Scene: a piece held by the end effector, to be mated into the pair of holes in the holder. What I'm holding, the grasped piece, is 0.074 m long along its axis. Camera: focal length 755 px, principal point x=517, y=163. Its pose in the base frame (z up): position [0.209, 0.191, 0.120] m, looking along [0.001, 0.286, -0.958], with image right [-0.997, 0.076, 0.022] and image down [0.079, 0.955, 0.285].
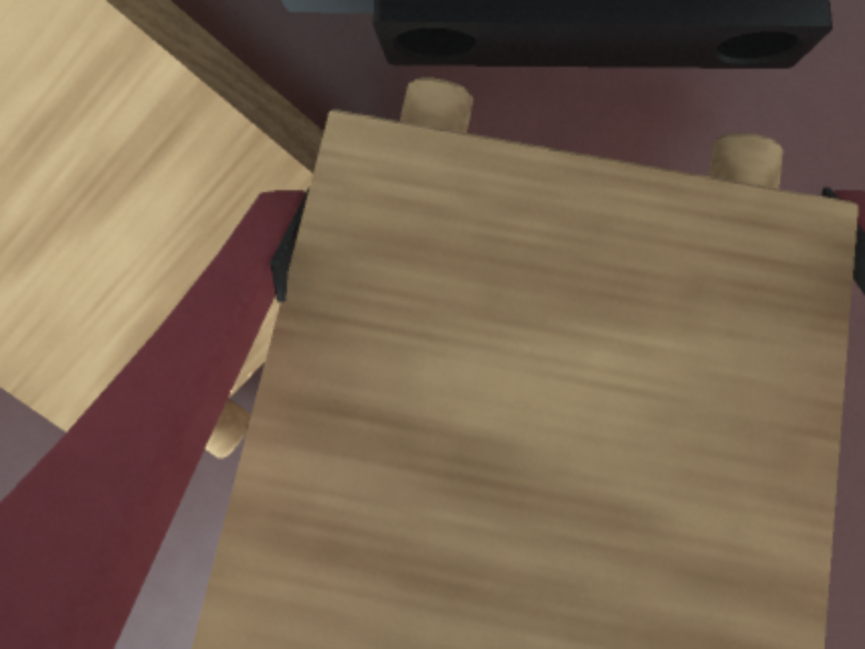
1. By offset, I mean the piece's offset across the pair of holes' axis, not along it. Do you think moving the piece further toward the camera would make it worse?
No
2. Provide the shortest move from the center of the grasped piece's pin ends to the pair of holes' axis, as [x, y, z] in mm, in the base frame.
[-0.3, -2.6, 4.5]
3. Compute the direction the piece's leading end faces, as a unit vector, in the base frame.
[-0.26, -0.83, -0.50]
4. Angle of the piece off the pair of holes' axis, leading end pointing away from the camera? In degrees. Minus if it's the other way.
1
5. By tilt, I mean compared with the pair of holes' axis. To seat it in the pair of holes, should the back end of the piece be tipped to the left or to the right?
right
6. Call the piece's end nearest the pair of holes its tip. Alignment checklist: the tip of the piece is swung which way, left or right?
right
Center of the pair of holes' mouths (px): x=597, y=47
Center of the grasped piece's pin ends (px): x=593, y=115
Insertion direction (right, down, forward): [0.00, -0.97, 0.24]
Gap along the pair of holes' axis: 6.9 mm
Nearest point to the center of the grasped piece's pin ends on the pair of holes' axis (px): x=599, y=102
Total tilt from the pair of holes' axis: 10°
